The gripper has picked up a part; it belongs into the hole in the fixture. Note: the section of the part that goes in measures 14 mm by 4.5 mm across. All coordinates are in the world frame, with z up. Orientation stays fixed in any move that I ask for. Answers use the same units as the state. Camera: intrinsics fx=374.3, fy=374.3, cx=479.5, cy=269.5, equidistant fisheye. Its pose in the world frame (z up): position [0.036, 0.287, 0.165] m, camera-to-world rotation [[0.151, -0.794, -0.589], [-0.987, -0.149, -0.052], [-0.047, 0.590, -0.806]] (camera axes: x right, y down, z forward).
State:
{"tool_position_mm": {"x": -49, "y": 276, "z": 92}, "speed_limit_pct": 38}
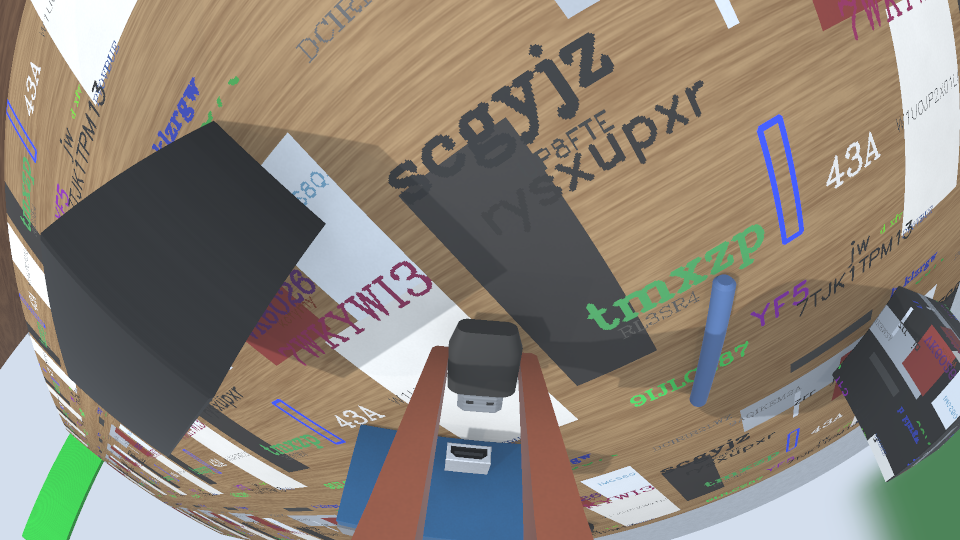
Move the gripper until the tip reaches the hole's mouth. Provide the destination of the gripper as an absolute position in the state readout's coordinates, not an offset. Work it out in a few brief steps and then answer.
Now at {"x": -49, "y": 276, "z": 92}
Move by {"x": -34, "y": -1, "z": 0}
x: -49 - 34 = -83
y: 276 - 1 = 275
z: 92 + 0 = 92
=> {"x": -83, "y": 275, "z": 92}

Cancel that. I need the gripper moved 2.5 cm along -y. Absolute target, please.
{"x": -49, "y": 251, "z": 92}

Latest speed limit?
38%
